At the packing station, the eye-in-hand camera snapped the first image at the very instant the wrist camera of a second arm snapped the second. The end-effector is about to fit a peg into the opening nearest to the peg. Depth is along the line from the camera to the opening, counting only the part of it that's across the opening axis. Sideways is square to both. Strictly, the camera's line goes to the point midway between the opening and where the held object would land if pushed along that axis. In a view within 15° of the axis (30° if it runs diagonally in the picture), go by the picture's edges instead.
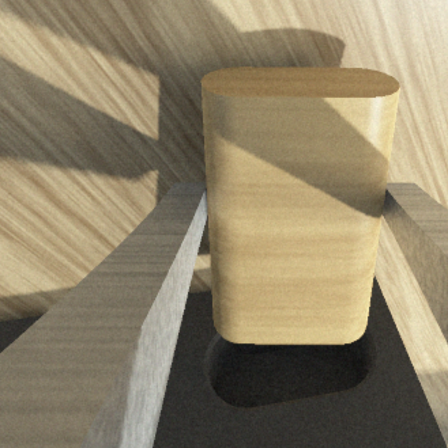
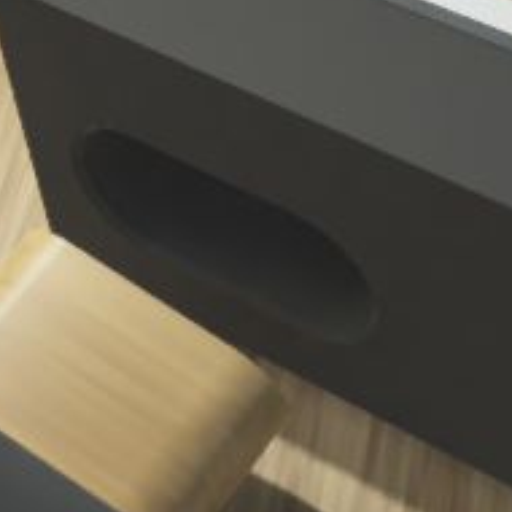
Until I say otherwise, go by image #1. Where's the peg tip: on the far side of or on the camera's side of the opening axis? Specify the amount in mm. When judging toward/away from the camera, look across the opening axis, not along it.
far side, 2.8 mm
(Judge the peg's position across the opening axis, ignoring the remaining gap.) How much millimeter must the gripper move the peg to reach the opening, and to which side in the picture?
0.8 mm to the right
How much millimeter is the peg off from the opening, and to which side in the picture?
0.8 mm to the left
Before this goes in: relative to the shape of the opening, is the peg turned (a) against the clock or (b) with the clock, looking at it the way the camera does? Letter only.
b
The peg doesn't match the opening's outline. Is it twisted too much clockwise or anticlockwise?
clockwise
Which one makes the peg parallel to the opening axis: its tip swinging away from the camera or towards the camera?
away
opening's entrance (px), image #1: (290, 354)
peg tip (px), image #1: (289, 315)
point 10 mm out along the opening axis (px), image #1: (292, 332)
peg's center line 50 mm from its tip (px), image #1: (297, 132)
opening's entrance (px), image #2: (217, 235)
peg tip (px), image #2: (156, 323)
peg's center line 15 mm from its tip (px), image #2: (71, 428)
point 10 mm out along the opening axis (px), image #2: (164, 294)
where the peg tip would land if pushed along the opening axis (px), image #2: (220, 251)
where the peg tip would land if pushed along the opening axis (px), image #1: (288, 342)
